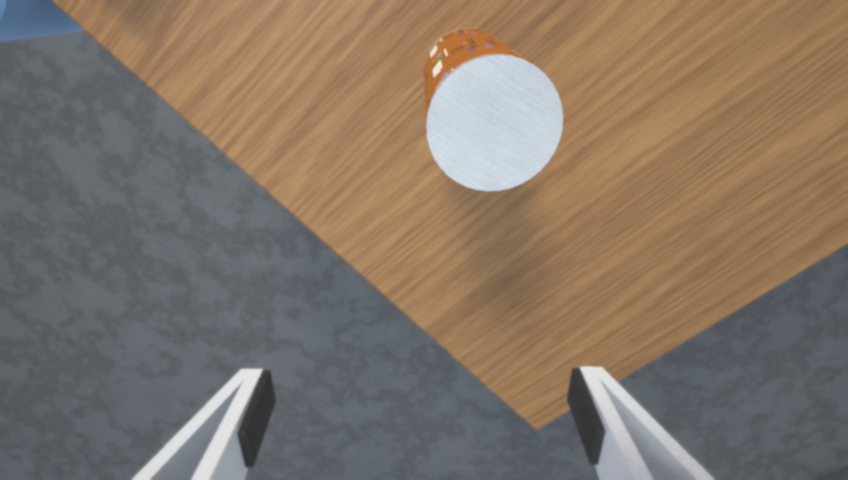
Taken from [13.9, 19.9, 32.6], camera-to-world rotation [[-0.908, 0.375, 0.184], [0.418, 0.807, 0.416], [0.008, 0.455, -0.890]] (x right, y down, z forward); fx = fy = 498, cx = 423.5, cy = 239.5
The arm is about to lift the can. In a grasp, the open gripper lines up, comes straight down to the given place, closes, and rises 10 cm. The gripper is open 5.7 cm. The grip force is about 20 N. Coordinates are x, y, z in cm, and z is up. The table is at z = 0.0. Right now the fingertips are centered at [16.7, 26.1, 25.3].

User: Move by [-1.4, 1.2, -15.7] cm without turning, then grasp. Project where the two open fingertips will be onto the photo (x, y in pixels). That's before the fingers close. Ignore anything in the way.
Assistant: [398, 157] and [517, 157]

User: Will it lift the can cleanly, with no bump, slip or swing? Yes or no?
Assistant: No
